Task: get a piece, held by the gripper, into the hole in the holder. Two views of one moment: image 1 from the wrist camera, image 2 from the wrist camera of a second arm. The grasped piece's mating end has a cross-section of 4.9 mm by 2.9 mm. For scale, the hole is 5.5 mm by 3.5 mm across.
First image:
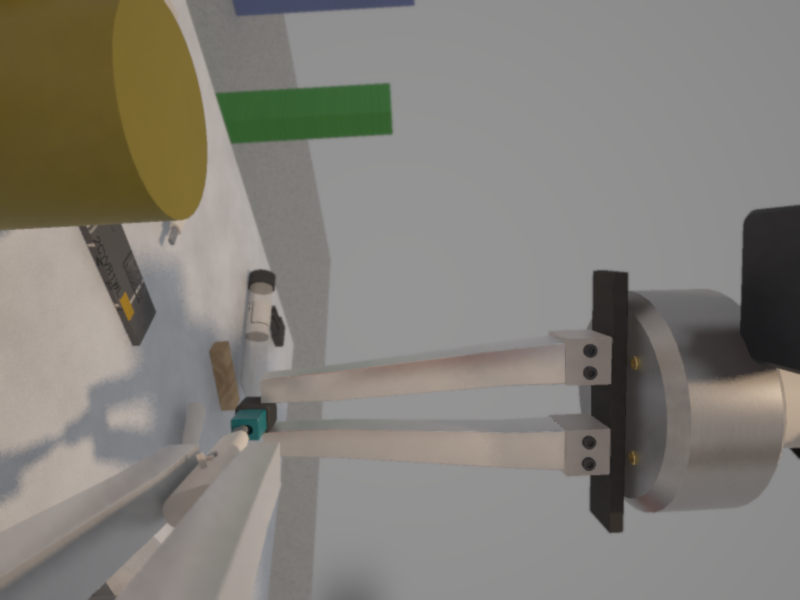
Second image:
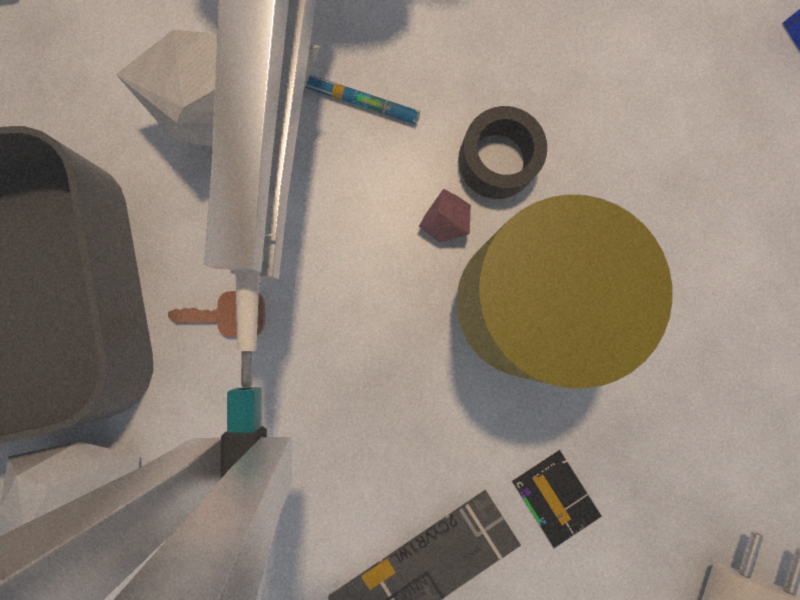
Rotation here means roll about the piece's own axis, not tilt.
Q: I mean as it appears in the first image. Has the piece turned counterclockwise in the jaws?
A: yes
